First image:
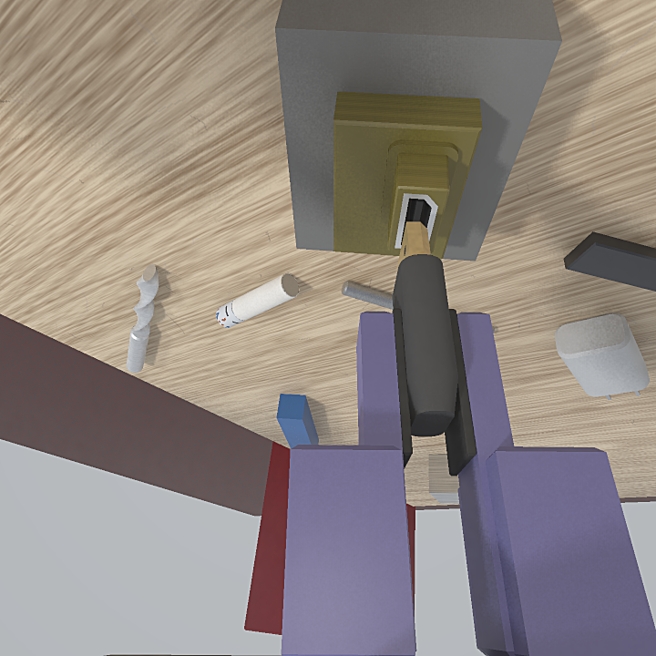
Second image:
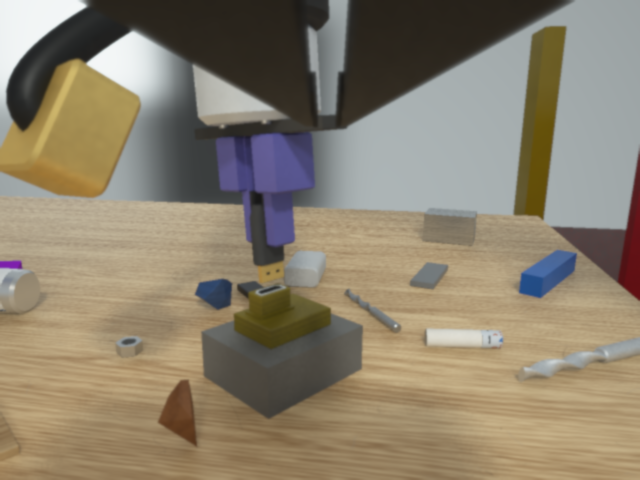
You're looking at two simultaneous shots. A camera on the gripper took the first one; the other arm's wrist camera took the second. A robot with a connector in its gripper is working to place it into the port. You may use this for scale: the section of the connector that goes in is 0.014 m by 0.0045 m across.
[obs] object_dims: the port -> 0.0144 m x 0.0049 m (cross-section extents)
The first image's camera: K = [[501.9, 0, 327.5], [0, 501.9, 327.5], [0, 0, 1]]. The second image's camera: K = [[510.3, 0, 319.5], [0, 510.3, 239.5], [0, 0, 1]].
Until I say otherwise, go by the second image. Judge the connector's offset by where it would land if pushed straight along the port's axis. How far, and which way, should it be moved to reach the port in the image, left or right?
1 mm left
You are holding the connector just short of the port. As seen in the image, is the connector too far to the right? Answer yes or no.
Yes
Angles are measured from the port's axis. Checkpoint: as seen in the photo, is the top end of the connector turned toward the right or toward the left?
left
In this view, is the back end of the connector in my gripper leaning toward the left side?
Yes
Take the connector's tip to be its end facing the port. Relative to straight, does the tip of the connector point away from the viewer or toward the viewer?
toward
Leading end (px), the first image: (412, 244)
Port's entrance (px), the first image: (416, 223)
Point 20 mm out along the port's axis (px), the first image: (415, 302)
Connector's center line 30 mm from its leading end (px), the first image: (425, 376)
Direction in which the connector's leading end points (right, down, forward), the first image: [0.01, -0.86, 0.51]
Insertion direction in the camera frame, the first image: [0.10, -0.86, 0.50]
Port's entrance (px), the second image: (269, 289)
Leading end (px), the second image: (270, 279)
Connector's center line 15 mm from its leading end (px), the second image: (268, 250)
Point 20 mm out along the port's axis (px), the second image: (268, 252)
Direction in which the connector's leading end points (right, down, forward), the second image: [0.06, 0.98, 0.19]
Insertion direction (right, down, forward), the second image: [-0.01, 0.97, 0.25]
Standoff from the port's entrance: 6 mm
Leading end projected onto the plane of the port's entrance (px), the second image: (270, 289)
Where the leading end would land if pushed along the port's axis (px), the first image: (412, 224)
